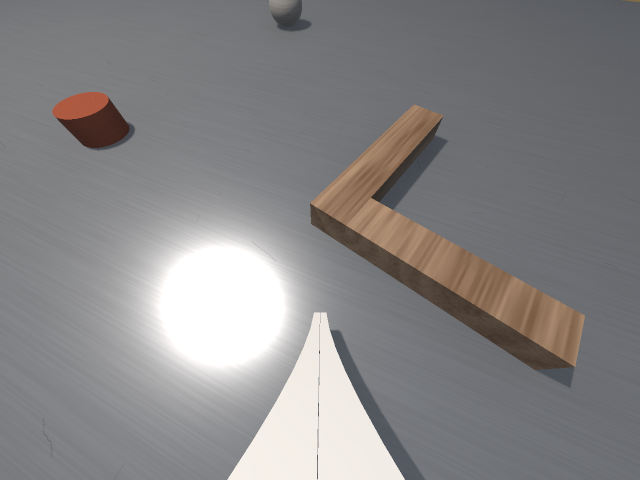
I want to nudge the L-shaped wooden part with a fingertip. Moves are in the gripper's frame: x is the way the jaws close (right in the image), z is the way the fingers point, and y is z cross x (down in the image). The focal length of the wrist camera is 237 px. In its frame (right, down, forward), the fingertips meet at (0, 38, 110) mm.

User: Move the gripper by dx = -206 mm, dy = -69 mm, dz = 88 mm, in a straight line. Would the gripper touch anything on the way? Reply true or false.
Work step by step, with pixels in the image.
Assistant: Path of the gripper's tip: (320, 321) to (35, 154)
Height above the table: 11 mm to 11 mm
Nothing is in the way.
Answer: false

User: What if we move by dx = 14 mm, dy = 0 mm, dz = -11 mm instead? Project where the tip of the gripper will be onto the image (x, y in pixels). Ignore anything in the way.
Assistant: (353, 338)

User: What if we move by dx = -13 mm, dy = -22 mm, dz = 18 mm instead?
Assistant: (294, 261)

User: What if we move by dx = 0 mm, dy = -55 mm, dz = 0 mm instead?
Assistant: (322, 204)

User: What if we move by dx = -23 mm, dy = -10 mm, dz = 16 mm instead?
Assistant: (276, 283)
